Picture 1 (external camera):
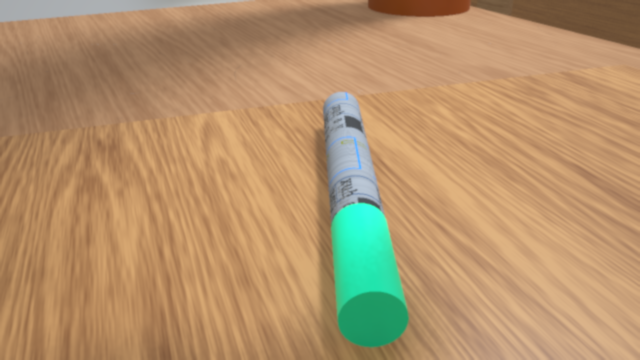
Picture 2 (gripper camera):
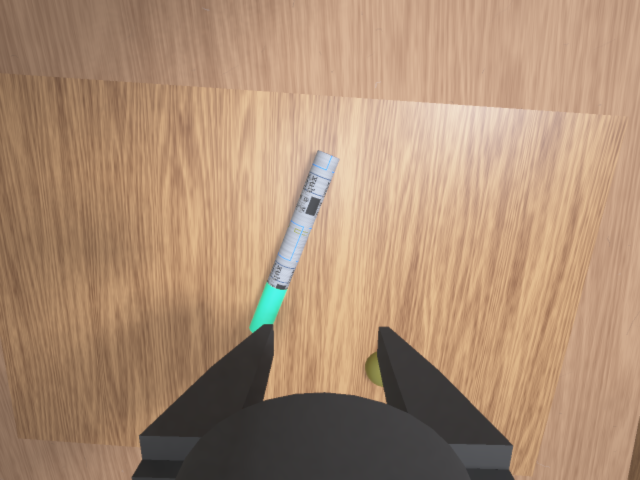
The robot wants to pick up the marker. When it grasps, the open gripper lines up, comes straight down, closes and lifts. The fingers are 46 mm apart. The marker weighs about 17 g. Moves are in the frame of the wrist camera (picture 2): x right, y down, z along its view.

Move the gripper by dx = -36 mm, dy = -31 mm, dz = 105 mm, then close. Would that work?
Yes.

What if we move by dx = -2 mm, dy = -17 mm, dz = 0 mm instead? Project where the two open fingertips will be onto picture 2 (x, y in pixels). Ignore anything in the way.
(268, 300) and (372, 302)

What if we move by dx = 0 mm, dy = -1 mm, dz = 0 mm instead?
(273, 335) and (377, 338)

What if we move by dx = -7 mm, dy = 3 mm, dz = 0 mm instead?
(259, 344) and (362, 346)

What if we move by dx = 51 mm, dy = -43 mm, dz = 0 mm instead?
(388, 242) and (492, 243)

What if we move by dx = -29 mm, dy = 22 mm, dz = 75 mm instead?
(243, 340) and (314, 341)

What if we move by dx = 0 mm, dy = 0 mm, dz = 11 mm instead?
(276, 332) and (374, 334)

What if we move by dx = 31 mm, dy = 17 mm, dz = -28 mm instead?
(349, 404) and (476, 407)

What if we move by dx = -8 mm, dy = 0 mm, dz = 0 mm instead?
(256, 338) and (359, 340)
